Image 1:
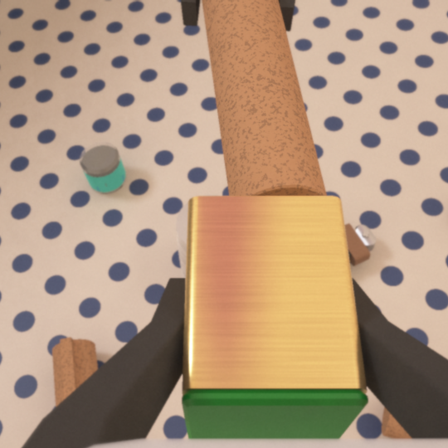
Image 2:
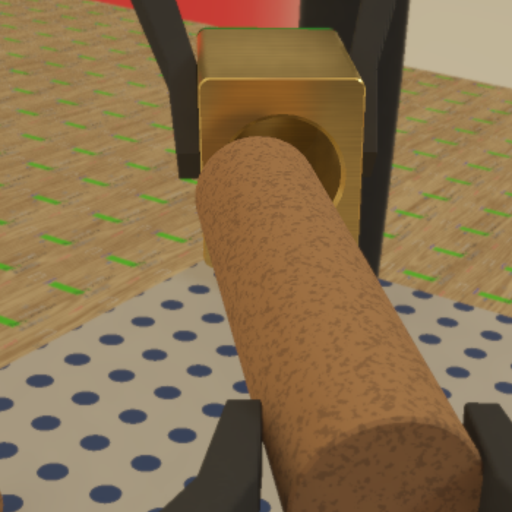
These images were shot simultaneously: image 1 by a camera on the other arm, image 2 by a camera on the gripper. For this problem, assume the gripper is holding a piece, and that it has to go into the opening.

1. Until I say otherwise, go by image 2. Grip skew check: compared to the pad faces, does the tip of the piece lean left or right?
Left
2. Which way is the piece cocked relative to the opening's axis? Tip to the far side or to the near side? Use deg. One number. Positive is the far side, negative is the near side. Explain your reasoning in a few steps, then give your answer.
Tip at (256, 195)
50 mm back along its center line: (302, 303)
If it were straight, that would be at (273, 302)
The difference has a component of 6.7 px to the far side
At about 5.18 px/mm, that's 6.7 / 5.18 = 1.3 mm
Its rear end leans asin(1.3 / 50) = 1° that way, so its tip points to the near side
Final answer: -1
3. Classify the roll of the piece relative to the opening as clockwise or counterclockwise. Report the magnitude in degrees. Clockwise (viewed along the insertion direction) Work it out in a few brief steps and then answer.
Across its tip, its midline runs from (197, 197) to (313, 192)
Matched to the opening, that would run from (197, 198) to (313, 192)
So it's rolled about 0°
Final answer: 0°
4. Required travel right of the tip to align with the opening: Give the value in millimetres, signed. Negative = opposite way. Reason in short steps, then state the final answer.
Tip at (256, 195), opening at (282, 177)
Gap along the axis ≈ 9.1 mm
Pushed straight in, it lands at (254, 179)
Its miss has a component of 28.0 px left
Scale that way ≈ 4.54 px/mm
Offset = 28.0 / 4.54 = 6.2 mm
Final answer: +6.2
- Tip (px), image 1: (280, 215)
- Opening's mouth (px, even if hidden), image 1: (259, 243)
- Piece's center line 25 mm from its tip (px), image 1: (267, 145)
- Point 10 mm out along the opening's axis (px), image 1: (258, 212)
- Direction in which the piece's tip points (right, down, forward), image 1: [0.10, 0.85, -0.52]
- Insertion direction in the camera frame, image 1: [0.00, 0.86, -0.52]
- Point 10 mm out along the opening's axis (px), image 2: (285, 193)
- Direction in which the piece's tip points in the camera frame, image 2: [-0.23, -0.50, 0.84]
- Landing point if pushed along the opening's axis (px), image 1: (282, 244)
